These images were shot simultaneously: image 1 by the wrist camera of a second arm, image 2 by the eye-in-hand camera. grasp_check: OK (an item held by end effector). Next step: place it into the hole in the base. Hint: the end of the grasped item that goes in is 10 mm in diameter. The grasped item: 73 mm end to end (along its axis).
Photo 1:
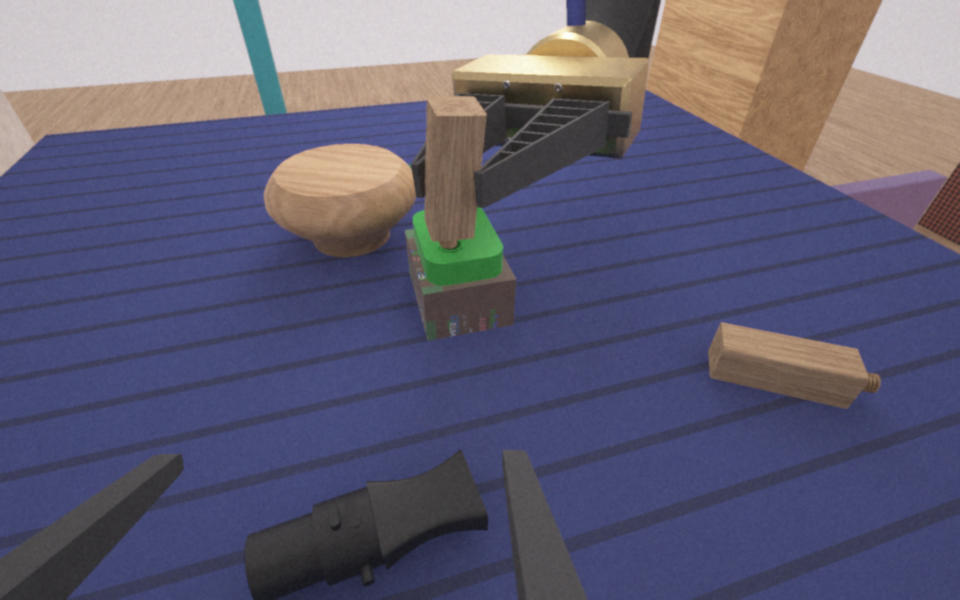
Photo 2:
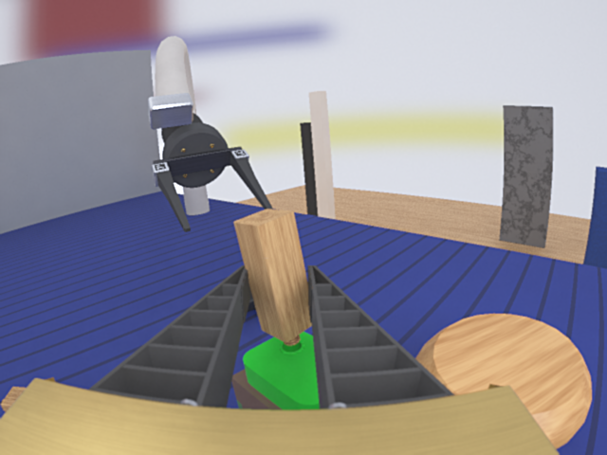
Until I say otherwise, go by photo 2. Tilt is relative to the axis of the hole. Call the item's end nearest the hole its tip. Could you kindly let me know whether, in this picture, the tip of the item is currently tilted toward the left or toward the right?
The tip is tilted toward the right.
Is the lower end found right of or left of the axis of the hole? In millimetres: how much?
0.3 mm right
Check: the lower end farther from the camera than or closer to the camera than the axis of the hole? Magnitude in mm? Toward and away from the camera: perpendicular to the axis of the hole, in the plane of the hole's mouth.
2.5 mm farther
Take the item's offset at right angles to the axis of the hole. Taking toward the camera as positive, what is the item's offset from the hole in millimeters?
-2.5 mm
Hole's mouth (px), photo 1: x=450, y=244
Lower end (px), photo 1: x=447, y=243
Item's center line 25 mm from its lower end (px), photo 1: x=450, y=203
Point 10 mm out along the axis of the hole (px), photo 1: x=449, y=228
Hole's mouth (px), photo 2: x=291, y=345
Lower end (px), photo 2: x=291, y=340
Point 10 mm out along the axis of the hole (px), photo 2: x=290, y=331
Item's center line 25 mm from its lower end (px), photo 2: x=282, y=303
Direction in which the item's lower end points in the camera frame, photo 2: [0.18, 0.94, 0.28]
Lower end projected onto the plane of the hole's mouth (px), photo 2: x=292, y=343
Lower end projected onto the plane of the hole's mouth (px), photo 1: x=448, y=246
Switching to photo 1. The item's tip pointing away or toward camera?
away
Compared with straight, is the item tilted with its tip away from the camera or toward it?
It's tilted with its tip away from the camera.
